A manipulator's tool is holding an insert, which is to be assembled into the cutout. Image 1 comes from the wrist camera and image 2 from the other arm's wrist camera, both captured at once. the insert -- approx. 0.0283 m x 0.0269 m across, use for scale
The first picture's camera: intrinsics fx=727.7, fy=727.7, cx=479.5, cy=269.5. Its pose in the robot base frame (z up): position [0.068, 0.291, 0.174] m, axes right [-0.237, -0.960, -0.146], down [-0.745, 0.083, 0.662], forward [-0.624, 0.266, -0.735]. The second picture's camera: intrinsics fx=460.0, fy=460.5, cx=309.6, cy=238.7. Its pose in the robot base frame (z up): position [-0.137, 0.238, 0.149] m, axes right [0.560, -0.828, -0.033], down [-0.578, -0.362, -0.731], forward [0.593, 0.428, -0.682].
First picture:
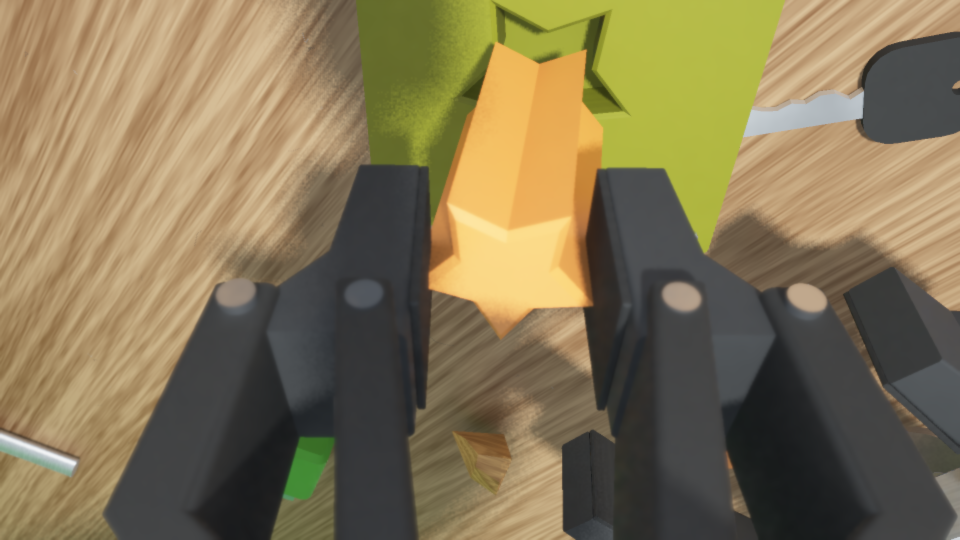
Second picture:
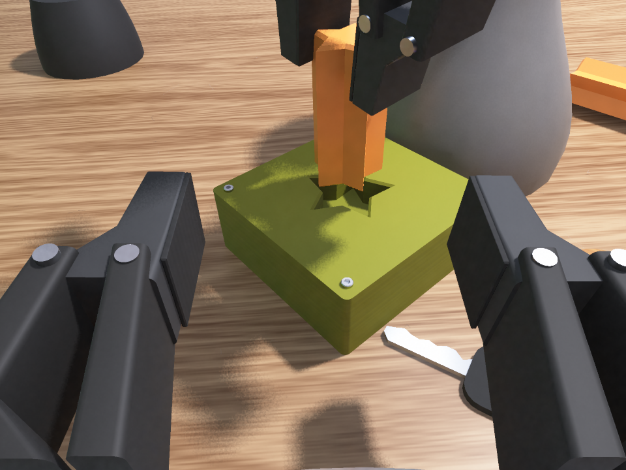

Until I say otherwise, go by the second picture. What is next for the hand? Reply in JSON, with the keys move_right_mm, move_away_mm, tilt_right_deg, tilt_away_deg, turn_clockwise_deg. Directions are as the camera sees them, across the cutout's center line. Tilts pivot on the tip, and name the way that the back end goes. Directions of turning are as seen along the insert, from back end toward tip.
{"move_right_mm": 0.7, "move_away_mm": -0.4, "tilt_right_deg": 0, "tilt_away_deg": 0, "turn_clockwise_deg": 0}
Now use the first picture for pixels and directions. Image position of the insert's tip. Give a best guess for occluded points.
(536,98)
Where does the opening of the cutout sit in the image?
(543,81)
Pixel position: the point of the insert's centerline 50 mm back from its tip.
(507,257)
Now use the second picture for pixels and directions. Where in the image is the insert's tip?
(345,173)
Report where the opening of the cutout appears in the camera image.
(347,188)
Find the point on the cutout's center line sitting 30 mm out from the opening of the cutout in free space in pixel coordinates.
(348,124)
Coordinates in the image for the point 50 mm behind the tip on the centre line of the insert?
(348,50)
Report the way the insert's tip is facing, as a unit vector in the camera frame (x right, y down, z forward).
[0.03, 0.73, 0.68]
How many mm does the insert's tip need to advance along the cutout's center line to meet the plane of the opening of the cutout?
7.2 mm
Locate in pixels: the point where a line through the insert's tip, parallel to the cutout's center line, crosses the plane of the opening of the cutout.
(345,188)
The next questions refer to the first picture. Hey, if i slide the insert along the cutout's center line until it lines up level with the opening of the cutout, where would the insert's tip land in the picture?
(539,81)
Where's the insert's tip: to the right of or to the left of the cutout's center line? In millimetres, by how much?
Left, 0.8 mm
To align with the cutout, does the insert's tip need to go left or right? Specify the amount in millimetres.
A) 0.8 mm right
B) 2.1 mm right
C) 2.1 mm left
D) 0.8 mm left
A
